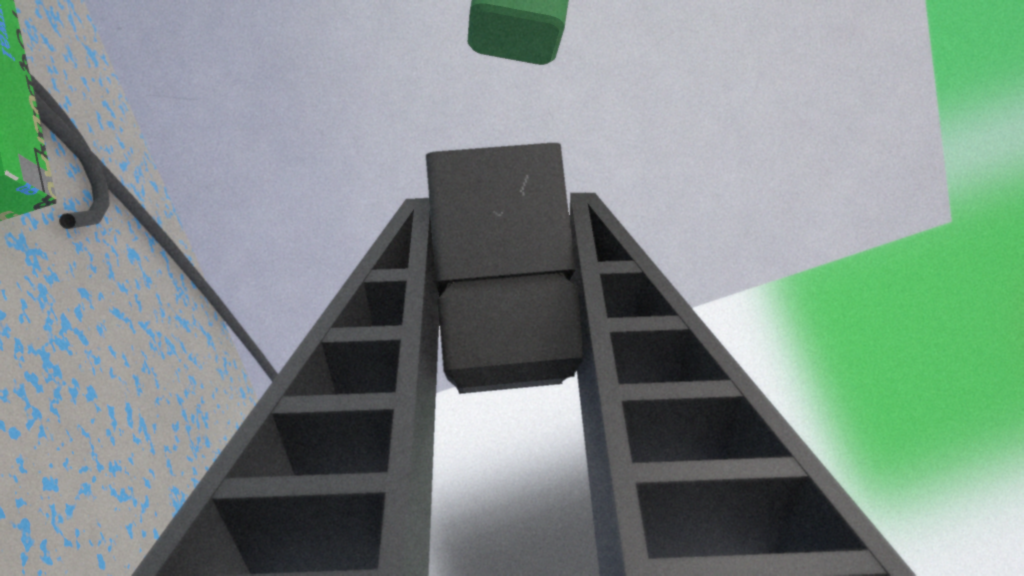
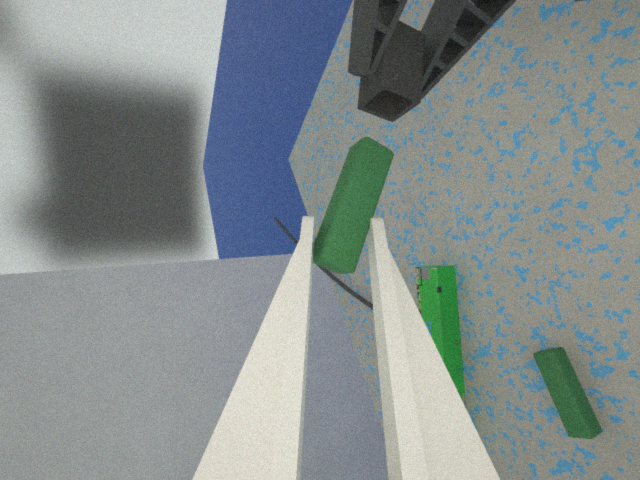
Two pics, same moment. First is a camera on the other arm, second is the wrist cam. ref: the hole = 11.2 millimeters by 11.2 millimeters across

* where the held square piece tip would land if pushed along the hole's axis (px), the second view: (376, 101)
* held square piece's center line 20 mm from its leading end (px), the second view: (350, 211)
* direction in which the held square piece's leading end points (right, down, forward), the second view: [0.34, -0.91, 0.24]
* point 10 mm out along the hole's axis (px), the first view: (484, 85)
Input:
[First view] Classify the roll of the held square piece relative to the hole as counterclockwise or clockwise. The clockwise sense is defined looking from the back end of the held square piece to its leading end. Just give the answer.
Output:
counterclockwise
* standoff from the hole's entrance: 16 mm
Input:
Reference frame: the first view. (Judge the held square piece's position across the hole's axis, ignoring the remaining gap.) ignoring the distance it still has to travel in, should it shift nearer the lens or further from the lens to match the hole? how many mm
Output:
nearer the lens, 1 mm
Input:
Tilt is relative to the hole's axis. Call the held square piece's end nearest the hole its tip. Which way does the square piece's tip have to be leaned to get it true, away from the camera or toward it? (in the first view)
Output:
Away
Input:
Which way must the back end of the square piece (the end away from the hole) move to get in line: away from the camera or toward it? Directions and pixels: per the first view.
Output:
Toward it
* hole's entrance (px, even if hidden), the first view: (492, 169)
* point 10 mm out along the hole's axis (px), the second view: (385, 135)
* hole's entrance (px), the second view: (388, 105)
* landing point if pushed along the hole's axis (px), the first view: (527, 168)
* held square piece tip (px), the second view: (371, 150)
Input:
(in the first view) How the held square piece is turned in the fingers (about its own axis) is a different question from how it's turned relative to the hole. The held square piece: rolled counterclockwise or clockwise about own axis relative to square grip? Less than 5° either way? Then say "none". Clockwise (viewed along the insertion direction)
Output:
clockwise
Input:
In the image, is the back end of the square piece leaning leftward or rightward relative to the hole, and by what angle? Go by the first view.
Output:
Rightward, 14°
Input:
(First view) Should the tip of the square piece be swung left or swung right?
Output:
It should be swung right.
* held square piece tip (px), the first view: (513, 39)
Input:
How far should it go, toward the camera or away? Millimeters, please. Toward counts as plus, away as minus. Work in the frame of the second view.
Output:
-2 mm
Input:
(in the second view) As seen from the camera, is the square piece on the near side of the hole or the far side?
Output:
near
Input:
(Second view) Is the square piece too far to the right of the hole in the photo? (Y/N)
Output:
N
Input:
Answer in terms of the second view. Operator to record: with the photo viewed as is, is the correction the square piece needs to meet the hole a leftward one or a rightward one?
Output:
Rightward
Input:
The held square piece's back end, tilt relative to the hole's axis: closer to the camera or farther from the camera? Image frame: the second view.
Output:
closer
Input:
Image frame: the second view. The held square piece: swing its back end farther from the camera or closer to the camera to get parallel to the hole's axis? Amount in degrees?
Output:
6° farther
